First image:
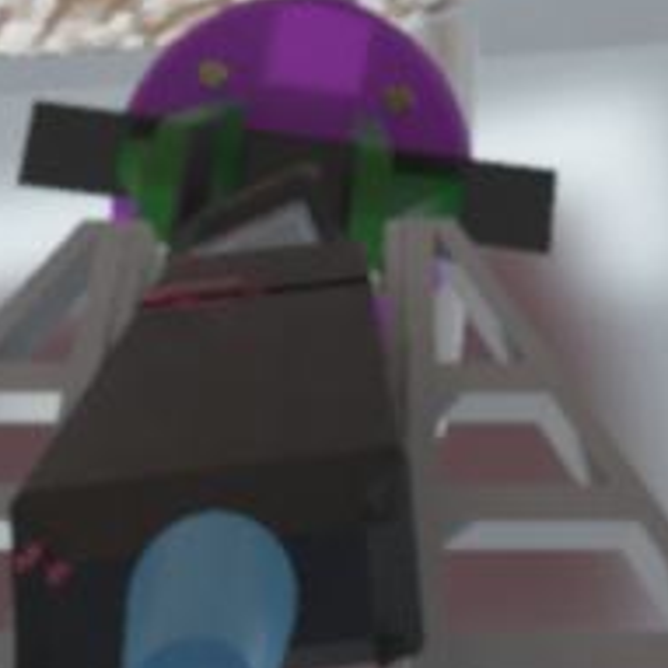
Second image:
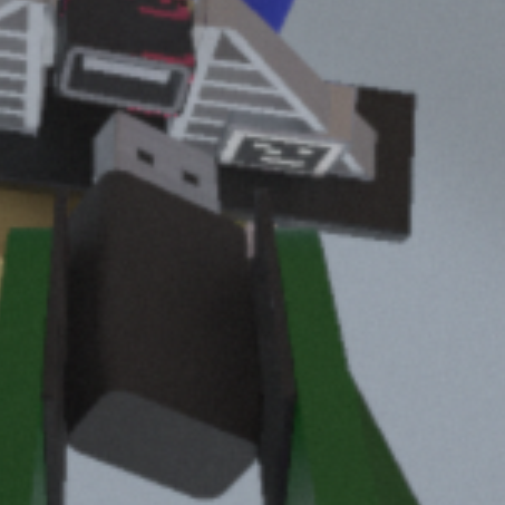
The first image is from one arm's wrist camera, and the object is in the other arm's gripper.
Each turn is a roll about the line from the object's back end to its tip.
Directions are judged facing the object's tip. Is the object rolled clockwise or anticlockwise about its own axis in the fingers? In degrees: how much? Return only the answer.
Anticlockwise, 31.1°
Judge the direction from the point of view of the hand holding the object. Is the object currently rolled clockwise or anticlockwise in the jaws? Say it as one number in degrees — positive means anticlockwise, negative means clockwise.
-31.1
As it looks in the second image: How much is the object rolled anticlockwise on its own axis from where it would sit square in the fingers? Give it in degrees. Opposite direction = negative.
-31.1
